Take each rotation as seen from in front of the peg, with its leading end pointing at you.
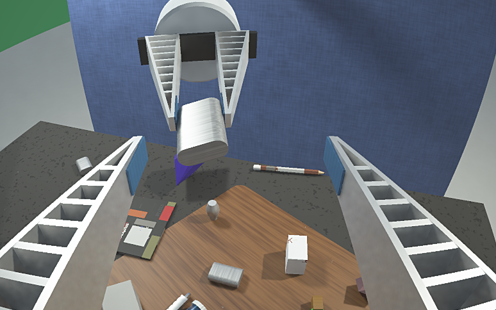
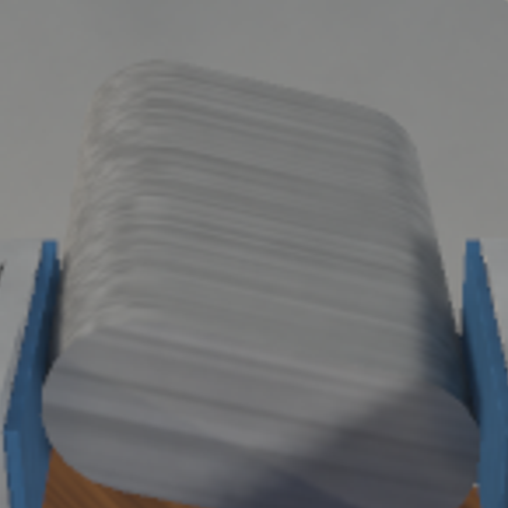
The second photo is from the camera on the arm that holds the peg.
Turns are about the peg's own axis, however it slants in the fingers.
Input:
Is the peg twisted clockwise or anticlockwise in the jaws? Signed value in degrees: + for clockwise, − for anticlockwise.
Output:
-15

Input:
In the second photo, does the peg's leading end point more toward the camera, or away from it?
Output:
Away

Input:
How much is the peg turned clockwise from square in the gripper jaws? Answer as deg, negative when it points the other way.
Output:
-15
